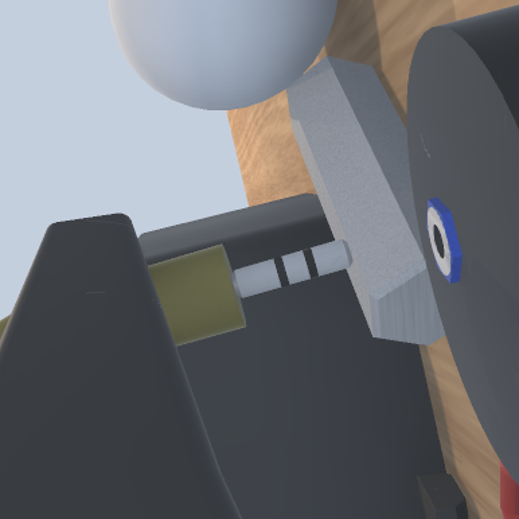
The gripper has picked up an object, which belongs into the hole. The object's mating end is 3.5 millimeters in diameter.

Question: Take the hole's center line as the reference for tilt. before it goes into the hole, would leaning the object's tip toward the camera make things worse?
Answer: yes
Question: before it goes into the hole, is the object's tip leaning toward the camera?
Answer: yes
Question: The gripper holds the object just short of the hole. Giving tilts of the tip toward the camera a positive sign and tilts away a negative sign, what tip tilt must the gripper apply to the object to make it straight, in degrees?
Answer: -4°
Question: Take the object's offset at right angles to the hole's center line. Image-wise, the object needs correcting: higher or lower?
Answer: Lower
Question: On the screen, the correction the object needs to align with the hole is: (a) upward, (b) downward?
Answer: (b) downward
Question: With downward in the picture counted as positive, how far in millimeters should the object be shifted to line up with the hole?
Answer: +1.2 mm
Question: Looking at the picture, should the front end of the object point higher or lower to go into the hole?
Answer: lower
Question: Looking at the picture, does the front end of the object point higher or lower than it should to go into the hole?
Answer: higher
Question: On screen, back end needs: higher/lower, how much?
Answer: Higher, 3°
